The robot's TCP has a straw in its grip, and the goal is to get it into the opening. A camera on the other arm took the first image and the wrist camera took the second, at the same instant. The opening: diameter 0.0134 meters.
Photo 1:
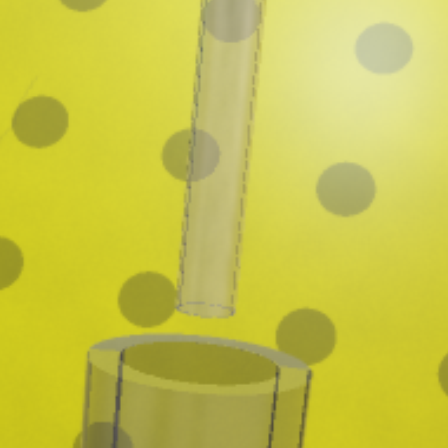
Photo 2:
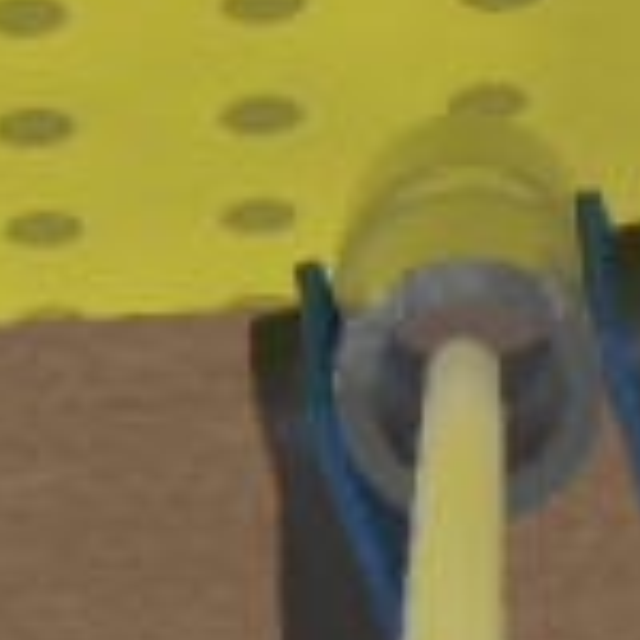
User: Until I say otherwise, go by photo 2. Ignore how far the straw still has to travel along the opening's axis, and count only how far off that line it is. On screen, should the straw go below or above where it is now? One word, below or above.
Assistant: below
